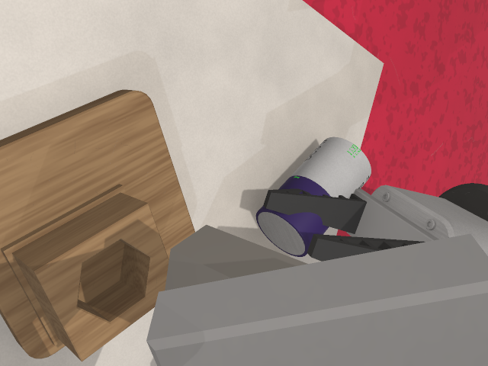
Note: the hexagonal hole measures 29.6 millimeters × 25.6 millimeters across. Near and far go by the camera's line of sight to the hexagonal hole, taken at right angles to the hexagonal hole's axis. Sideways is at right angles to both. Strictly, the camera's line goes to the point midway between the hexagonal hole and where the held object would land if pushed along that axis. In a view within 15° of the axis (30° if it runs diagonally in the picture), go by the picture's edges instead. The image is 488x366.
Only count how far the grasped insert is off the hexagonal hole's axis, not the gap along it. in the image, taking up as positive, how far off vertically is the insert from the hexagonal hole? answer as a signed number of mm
+15.7 mm
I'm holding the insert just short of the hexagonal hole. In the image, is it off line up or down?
up
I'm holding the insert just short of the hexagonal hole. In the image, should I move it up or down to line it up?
down
